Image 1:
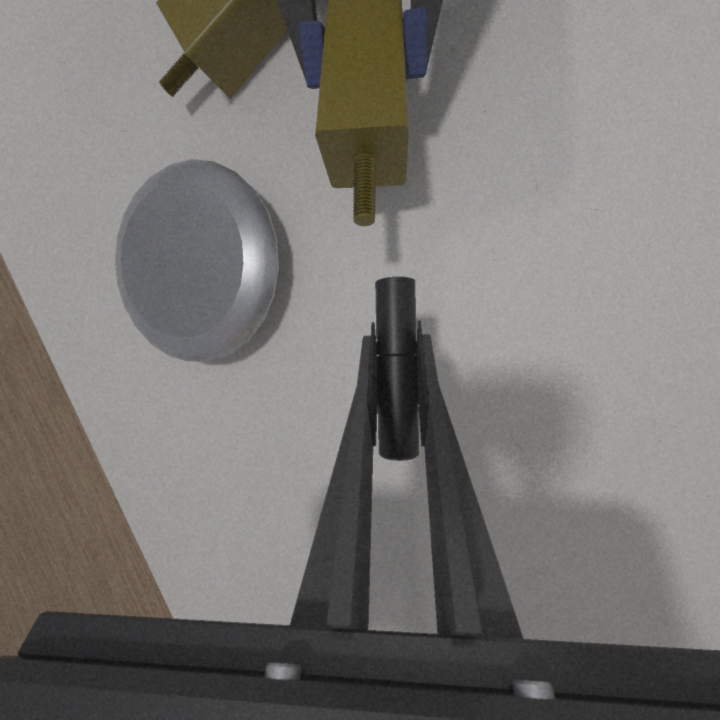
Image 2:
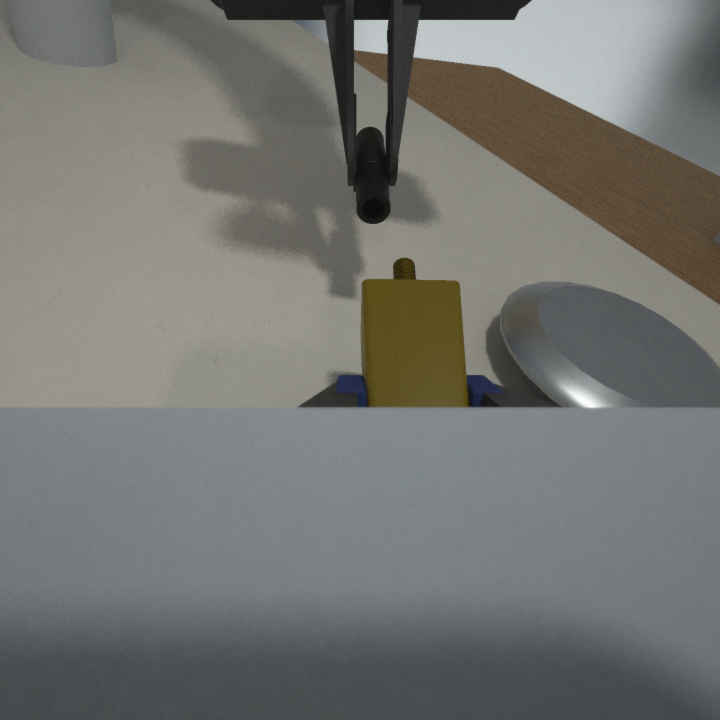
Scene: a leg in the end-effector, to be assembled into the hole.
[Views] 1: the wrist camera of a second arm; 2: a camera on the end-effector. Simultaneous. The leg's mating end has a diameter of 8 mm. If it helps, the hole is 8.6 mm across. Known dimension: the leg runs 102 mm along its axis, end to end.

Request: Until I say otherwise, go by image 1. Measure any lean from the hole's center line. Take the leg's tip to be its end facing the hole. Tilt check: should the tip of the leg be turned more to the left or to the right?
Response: right
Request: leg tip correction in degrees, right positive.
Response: 2
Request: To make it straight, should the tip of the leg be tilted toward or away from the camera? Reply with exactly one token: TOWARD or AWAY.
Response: AWAY
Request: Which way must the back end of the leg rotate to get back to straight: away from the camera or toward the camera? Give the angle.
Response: Toward the camera, 4°
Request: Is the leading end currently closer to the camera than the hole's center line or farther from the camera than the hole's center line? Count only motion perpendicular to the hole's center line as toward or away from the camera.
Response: Farther
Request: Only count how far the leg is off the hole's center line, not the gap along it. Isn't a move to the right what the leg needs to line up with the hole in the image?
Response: Yes
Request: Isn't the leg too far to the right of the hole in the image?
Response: No
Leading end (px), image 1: [364, 221]
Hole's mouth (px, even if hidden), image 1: [395, 282]
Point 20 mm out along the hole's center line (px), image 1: [393, 221]
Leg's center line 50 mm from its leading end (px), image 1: [366, 91]
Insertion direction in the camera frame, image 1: [0.02, 1.00, -0.02]
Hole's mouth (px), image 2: [373, 209]
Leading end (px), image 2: [403, 265]
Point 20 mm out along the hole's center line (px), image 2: [375, 241]
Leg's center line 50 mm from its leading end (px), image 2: [410, 382]
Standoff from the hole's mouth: 24.0 mm
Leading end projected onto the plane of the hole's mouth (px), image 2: [399, 226]
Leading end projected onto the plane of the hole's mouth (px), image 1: [365, 288]
